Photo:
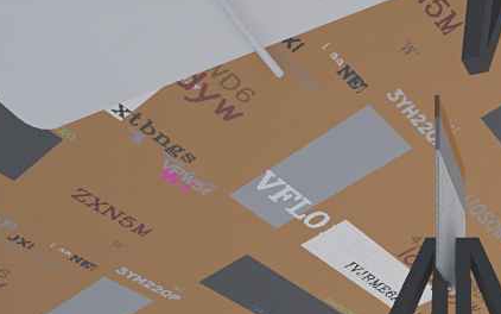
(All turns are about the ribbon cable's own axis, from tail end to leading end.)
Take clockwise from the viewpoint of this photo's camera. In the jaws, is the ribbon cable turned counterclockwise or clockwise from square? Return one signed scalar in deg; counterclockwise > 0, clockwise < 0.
9
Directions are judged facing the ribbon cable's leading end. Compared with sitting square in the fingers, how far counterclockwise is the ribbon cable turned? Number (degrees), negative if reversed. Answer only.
-9
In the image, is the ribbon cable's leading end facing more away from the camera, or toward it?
Away
